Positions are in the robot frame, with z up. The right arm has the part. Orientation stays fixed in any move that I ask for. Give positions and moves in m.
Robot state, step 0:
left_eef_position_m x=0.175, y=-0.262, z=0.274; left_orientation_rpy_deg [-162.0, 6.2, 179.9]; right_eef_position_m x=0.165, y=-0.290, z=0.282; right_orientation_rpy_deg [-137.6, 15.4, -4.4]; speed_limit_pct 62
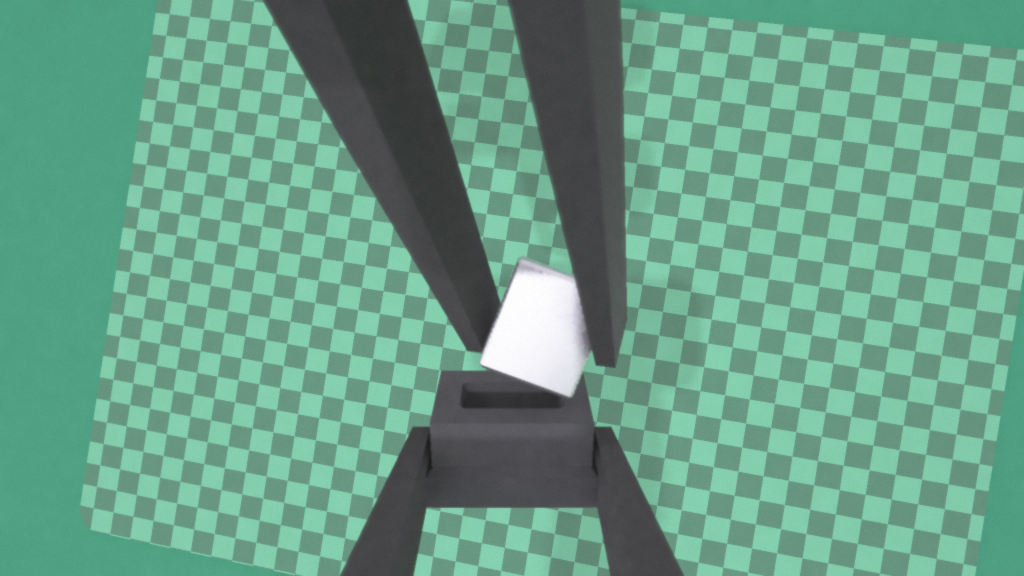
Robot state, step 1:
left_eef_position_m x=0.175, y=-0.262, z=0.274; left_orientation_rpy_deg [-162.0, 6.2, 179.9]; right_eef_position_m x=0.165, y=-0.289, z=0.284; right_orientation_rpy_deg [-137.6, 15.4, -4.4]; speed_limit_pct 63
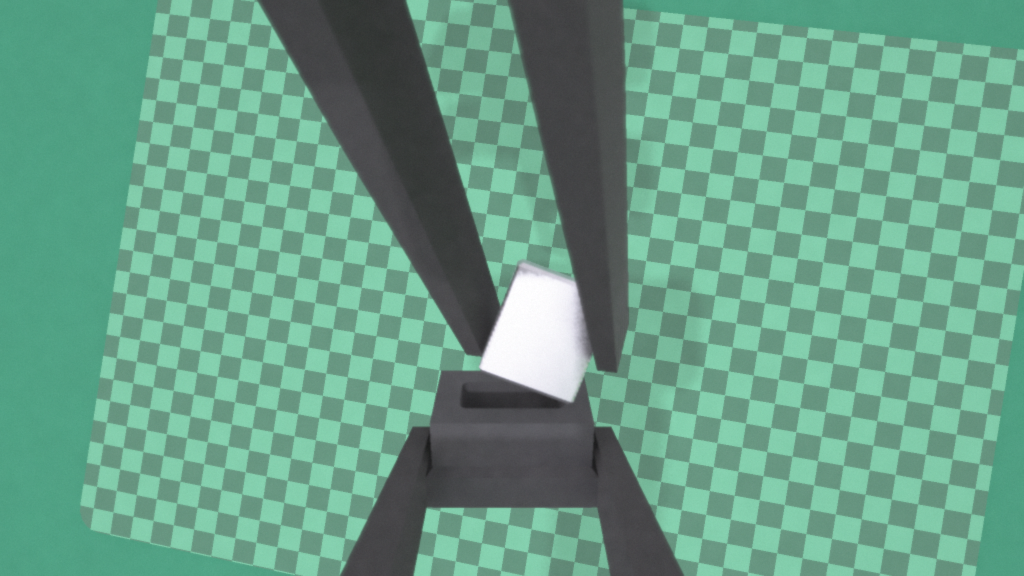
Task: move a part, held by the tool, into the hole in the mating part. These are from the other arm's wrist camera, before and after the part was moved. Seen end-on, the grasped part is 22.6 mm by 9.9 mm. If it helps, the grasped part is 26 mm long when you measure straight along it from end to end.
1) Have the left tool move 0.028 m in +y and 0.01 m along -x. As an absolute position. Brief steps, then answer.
Now at x=0.175, y=-0.262, z=0.274
Move by x=-0.010, y=0.028, z=0.000
x: 0.175 - 0.010 = 0.165
y: -0.262 + 0.028 = -0.234
z: 0.274 + 0.000 = 0.274
Answer: x=0.165, y=-0.234, z=0.274
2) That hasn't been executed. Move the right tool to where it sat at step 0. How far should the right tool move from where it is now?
x=0.000, y=-0.001, z=-0.002
